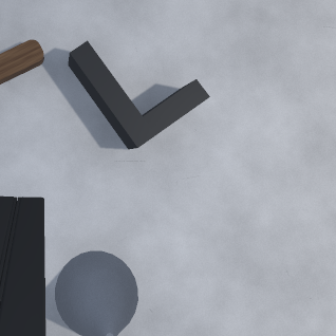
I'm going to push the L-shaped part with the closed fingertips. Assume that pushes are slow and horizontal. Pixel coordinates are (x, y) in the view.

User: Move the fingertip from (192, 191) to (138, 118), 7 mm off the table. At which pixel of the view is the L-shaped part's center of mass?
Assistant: (130, 102)

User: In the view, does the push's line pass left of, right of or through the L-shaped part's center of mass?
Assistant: Through it

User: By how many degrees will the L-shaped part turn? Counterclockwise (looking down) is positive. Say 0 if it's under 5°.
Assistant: 0
